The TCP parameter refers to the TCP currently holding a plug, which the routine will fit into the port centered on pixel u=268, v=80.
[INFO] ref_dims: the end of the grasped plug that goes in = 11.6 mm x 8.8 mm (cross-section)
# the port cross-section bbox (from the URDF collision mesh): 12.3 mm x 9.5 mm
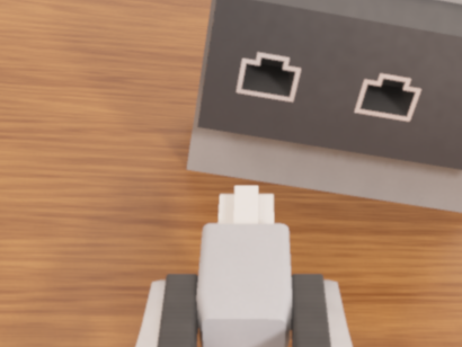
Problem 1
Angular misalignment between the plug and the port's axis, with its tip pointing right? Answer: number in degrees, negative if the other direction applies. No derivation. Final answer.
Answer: -0.9
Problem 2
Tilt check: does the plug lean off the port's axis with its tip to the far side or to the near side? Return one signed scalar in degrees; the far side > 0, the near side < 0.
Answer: 1.0
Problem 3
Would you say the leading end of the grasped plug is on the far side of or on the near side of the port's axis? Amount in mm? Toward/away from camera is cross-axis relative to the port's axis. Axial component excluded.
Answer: far side, 13 mm
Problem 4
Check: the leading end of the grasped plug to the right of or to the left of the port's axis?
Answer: left
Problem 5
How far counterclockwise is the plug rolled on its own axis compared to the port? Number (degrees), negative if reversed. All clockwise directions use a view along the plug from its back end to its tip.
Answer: 9.9
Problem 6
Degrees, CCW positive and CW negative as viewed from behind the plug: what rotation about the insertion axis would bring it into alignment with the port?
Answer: -9.9°
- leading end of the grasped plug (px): (246, 205)
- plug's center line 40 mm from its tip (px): (244, 337)
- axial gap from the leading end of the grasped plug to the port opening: 34 mm
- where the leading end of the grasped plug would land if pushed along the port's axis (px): (250, 124)
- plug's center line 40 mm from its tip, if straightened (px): (240, 340)
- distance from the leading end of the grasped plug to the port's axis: 13 mm
